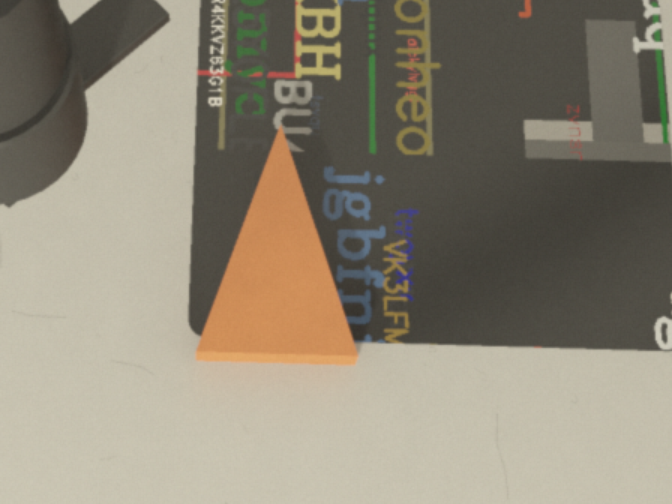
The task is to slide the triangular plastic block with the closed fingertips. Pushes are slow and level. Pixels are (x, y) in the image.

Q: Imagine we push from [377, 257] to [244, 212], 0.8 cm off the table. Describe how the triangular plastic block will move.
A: It slides, and turns counterclockwise by about 40° (seen from above).
